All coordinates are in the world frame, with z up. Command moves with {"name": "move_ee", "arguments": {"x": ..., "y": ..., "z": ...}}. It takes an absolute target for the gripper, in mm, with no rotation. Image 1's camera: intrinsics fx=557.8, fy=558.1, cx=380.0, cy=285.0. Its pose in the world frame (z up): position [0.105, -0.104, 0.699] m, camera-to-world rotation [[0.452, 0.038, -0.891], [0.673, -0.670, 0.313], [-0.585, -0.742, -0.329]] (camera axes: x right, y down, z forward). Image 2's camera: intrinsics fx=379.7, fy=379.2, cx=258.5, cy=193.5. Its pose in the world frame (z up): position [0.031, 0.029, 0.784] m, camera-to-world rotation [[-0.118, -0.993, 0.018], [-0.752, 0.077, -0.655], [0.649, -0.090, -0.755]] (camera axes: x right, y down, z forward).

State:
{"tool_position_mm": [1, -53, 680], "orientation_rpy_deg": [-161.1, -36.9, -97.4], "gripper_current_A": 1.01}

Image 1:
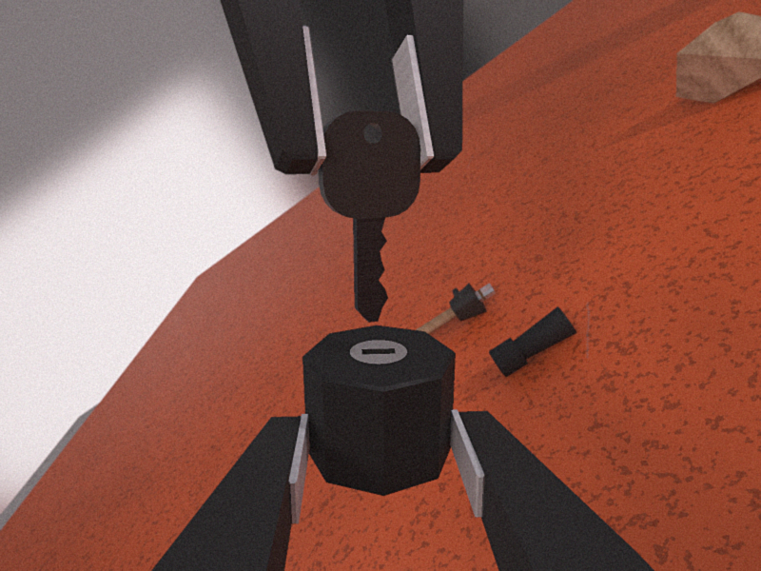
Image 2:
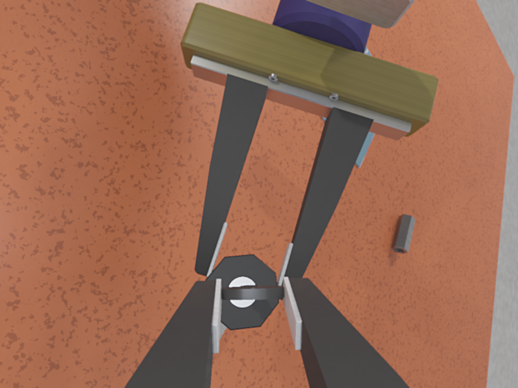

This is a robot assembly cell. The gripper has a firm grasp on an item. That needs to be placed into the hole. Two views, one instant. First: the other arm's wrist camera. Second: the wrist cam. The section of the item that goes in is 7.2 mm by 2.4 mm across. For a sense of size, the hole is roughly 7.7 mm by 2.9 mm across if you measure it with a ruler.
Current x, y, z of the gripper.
[1, -53, 680]
